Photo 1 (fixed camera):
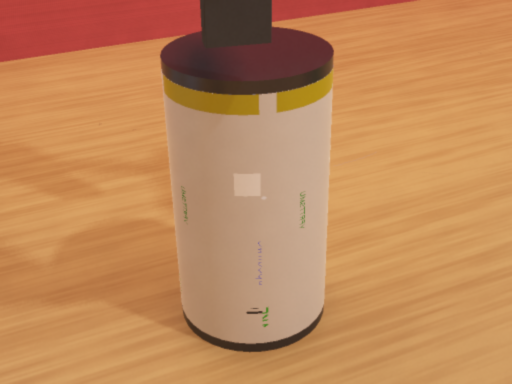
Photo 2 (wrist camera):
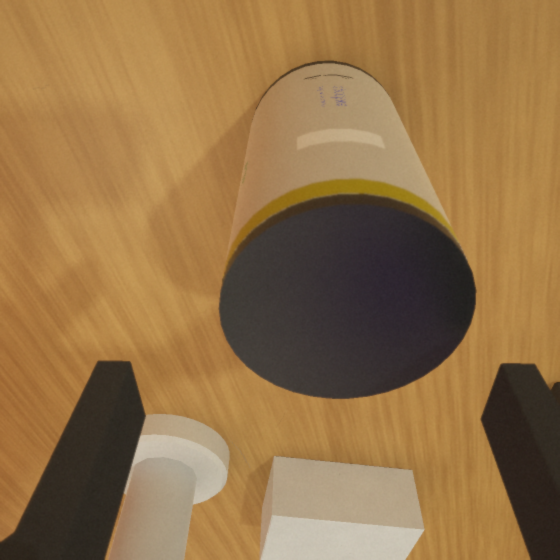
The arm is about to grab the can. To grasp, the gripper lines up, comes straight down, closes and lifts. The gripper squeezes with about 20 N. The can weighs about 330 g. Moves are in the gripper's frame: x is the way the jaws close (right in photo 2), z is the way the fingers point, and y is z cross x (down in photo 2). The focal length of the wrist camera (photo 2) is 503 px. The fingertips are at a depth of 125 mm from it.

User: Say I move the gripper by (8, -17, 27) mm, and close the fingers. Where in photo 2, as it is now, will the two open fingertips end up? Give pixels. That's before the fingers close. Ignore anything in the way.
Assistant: (182, 270) and (504, 270)

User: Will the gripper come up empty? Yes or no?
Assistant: No
